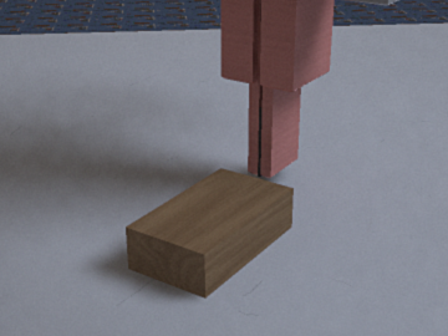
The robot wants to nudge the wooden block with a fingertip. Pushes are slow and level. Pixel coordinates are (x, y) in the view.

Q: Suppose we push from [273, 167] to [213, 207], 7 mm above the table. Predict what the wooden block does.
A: It slides, and turns counterclockwise by about 10° (seen from above).
